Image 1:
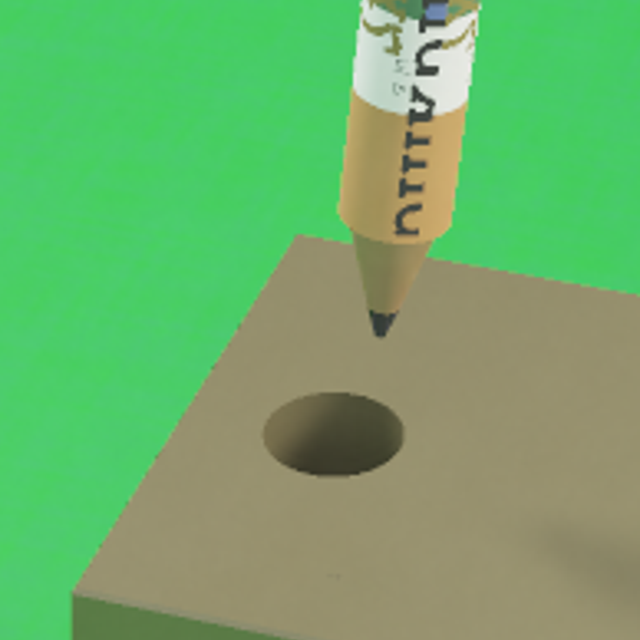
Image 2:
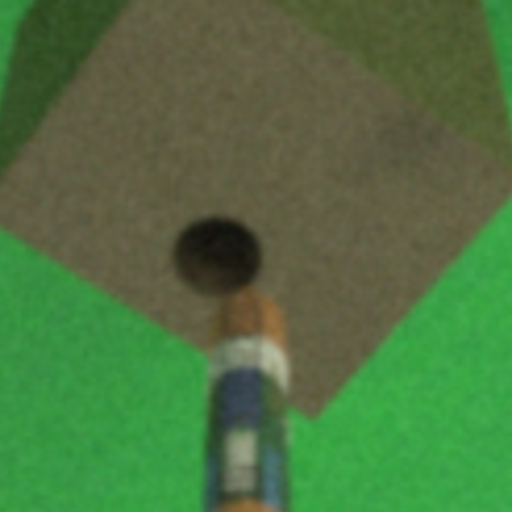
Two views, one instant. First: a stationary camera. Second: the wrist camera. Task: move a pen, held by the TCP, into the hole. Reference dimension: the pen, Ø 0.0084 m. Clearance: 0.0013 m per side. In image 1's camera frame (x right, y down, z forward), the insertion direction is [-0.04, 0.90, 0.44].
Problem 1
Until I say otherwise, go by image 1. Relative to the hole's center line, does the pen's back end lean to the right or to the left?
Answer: right
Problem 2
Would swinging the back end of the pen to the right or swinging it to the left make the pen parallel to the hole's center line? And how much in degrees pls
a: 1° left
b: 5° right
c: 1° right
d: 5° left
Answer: d
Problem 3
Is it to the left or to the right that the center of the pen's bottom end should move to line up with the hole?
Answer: left
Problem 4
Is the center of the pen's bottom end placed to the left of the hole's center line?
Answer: no
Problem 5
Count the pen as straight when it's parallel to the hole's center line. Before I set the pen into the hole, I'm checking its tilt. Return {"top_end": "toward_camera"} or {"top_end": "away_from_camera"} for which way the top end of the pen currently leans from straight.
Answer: {"top_end": "away_from_camera"}
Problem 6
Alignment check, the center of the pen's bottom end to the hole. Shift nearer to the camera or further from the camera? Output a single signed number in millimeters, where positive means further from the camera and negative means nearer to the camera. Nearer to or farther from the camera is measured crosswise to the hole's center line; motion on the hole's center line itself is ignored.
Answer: 2.6
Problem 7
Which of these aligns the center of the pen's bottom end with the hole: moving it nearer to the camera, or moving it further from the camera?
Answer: further
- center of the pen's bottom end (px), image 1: (379, 335)
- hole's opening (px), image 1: (333, 433)
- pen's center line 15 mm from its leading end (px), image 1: (401, 161)
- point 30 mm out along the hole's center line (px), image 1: (338, 97)
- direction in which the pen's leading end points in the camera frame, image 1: [-0.13, 0.91, 0.40]
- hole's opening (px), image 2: (217, 257)
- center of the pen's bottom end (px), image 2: (247, 286)
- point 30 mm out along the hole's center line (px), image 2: (214, 394)
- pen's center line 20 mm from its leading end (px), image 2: (247, 365)
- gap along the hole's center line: 11.0 mm
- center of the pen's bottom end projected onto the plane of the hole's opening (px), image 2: (247, 240)
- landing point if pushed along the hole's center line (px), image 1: (377, 454)
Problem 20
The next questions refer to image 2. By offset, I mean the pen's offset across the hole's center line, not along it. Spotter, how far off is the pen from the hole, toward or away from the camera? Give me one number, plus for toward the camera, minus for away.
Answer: +2.4 mm
